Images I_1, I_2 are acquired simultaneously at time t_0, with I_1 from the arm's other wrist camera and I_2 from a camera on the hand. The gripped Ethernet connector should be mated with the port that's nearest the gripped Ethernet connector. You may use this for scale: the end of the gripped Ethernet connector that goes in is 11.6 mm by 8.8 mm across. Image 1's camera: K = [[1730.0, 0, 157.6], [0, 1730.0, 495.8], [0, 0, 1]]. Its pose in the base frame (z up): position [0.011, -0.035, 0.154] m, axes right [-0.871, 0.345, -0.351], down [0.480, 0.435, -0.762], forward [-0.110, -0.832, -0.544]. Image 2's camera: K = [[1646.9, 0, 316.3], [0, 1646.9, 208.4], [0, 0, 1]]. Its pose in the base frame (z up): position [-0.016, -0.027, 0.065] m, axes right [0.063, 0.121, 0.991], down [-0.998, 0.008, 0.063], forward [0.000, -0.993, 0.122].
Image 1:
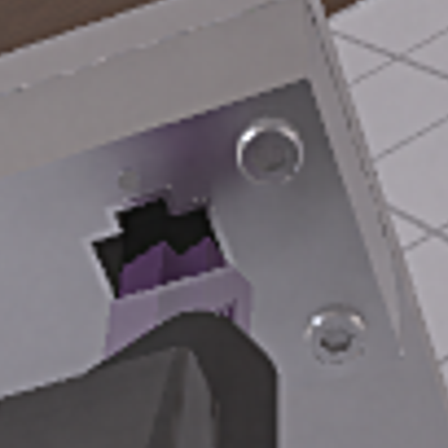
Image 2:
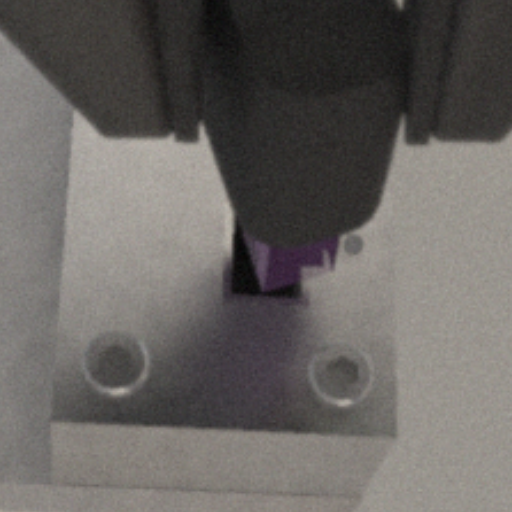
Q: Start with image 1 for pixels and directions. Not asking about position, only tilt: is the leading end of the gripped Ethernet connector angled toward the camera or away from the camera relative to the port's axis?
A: toward
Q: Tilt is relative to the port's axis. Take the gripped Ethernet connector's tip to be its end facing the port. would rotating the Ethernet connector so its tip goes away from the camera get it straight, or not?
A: yes
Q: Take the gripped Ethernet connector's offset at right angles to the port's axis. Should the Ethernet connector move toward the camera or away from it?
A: away
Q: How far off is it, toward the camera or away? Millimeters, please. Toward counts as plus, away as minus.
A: +1.2 mm
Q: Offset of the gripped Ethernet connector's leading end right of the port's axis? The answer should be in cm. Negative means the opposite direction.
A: 0.24
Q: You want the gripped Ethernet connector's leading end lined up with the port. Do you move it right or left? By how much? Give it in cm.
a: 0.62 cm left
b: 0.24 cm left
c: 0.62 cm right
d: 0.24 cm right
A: b
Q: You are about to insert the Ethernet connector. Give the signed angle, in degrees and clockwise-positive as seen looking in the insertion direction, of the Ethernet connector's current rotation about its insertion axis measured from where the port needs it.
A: -19°
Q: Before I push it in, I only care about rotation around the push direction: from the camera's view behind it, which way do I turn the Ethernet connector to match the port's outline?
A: Clockwise
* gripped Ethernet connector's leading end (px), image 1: (181, 292)
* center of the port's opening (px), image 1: (159, 253)
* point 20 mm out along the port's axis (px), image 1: (147, 362)
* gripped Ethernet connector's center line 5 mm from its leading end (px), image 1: (178, 323)
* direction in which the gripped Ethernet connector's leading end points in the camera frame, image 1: [0.06, -0.65, 0.76]
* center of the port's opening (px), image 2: (267, 239)
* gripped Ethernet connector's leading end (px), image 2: (278, 227)
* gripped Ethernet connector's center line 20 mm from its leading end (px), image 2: (293, 120)
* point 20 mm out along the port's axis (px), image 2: (292, 148)
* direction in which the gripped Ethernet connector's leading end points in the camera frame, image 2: [-0.08, 0.44, 0.90]
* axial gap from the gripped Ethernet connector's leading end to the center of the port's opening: 0.93 cm
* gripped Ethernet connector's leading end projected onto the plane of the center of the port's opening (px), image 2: (267, 265)
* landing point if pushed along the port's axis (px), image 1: (184, 245)
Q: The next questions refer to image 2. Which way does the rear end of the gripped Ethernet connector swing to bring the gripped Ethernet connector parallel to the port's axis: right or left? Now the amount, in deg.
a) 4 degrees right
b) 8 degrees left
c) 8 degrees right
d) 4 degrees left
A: a
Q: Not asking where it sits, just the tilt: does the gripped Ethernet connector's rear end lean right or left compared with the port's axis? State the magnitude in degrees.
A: 4 degrees left
